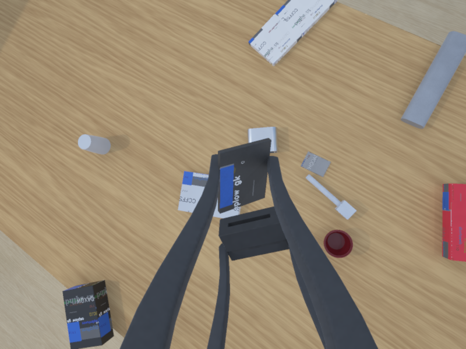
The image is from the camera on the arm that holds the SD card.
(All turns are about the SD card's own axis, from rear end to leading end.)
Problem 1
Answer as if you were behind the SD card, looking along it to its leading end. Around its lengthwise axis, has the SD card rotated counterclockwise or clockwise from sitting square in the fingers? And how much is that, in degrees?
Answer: 29.8° counterclockwise
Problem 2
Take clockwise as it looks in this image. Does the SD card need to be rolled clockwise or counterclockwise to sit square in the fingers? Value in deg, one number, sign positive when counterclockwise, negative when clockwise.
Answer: -29.8
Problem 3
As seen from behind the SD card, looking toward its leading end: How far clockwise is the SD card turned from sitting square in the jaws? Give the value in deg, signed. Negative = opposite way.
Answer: -29.8
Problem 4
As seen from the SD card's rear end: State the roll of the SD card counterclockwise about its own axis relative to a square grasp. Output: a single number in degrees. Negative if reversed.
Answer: 29.8
